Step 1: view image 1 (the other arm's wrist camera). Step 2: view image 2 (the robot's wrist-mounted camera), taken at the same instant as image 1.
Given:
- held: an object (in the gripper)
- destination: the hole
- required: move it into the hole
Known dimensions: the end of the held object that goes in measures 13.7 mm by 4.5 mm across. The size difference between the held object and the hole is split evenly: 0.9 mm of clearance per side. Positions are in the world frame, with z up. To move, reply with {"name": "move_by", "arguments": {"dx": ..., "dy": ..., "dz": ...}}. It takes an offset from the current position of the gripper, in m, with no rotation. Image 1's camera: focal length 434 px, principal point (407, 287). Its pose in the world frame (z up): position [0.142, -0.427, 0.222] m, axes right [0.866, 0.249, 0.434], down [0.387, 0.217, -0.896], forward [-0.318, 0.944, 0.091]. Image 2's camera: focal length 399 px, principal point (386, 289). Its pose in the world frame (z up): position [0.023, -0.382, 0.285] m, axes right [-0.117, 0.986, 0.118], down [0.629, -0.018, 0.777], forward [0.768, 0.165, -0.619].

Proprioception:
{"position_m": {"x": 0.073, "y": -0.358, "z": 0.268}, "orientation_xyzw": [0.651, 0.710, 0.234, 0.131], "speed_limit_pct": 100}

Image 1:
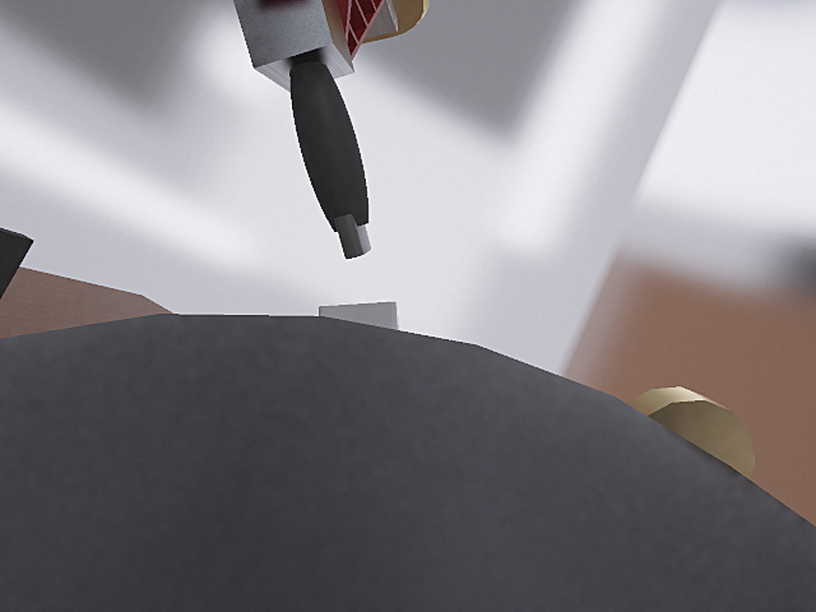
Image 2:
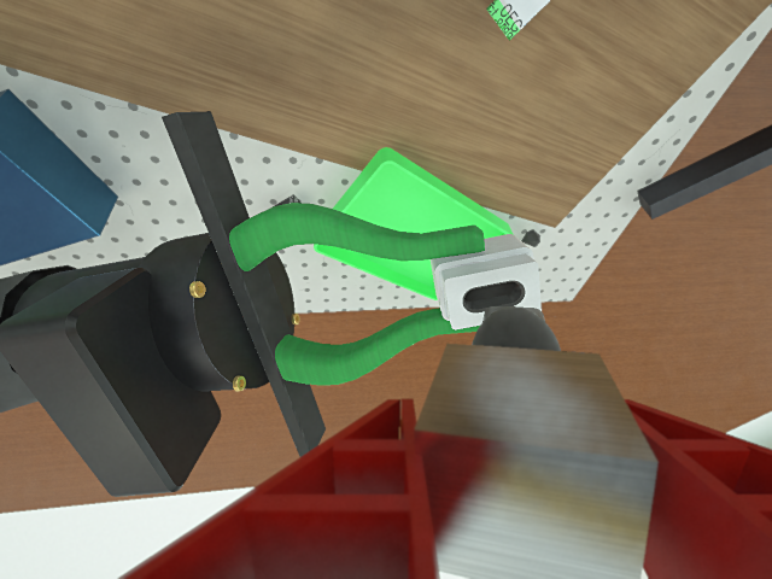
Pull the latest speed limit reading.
100%
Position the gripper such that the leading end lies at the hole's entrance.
{"name": "move_by", "arguments": {"dx": 0.006, "dy": 0.000, "dz": -0.011}}
